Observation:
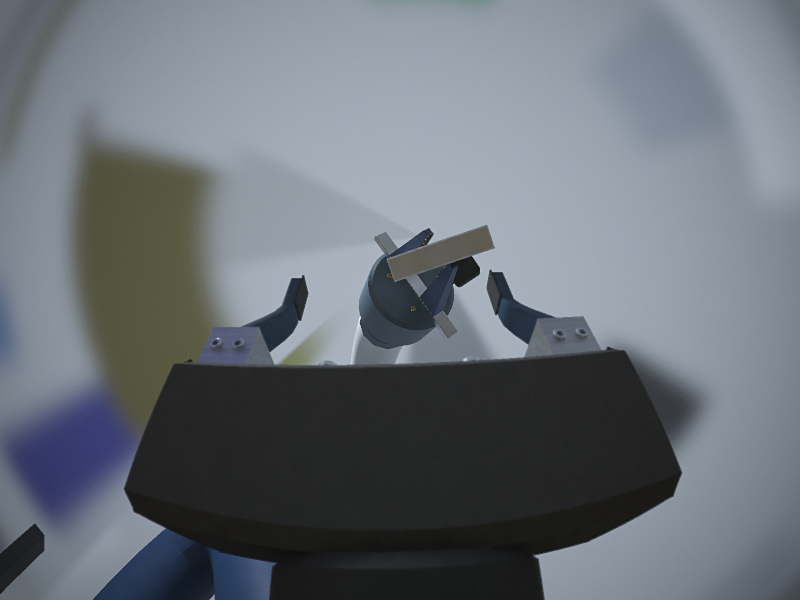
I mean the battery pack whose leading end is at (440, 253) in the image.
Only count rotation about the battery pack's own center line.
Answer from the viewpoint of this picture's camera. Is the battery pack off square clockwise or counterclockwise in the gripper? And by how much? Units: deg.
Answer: Clockwise, 18°
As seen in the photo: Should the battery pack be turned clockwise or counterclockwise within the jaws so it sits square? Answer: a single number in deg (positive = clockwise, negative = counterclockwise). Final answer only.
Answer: -18
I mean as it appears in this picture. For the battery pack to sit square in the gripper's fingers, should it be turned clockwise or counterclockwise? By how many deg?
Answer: Counterclockwise, 18°
